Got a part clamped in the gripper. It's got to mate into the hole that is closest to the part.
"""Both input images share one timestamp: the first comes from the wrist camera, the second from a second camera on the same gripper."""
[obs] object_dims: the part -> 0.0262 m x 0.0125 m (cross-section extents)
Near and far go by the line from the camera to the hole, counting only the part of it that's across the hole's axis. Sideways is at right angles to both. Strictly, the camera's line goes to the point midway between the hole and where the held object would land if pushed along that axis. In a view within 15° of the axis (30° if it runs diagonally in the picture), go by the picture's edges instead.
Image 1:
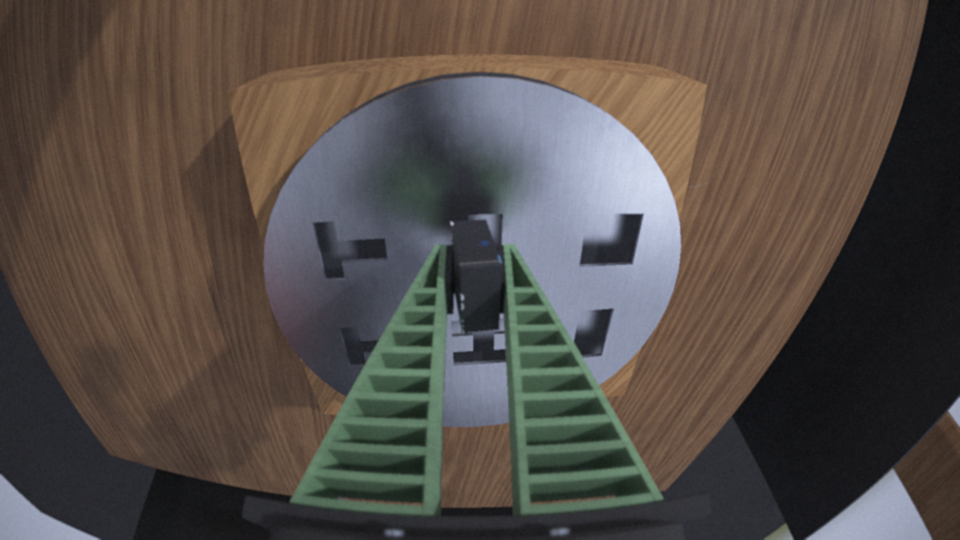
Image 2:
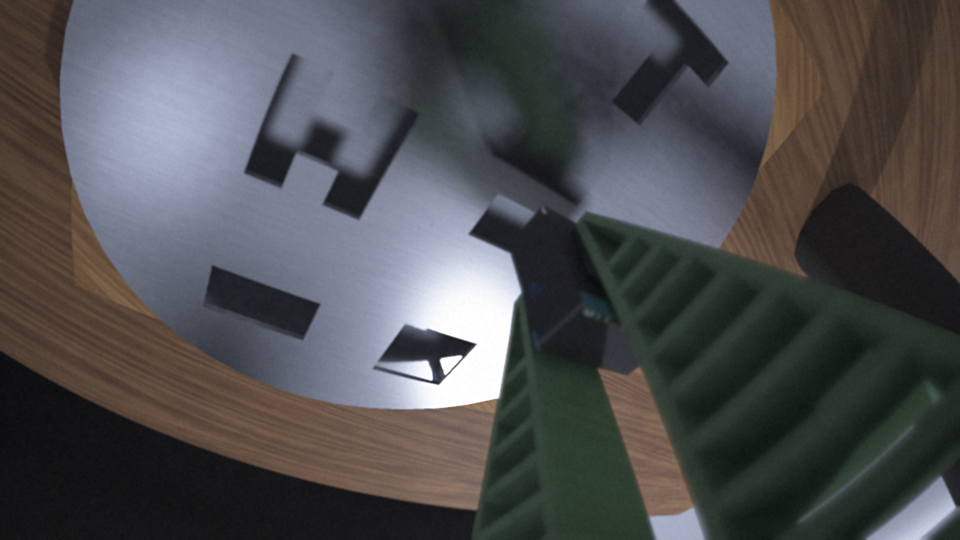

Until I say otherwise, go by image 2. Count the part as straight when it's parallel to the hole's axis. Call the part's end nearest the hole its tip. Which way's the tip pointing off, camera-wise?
Toward the camera.
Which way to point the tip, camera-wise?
Away from the camera.
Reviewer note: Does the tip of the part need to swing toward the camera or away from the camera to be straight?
The tip needs to swing 2.6° away from the camera.
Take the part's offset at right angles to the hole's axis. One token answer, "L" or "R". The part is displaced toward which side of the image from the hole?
R
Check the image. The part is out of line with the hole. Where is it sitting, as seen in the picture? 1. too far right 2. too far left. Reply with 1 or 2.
1
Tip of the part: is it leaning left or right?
Right.
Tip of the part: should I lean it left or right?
Left.
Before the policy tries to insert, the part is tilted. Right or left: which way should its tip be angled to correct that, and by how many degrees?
Left, 2.7 degrees
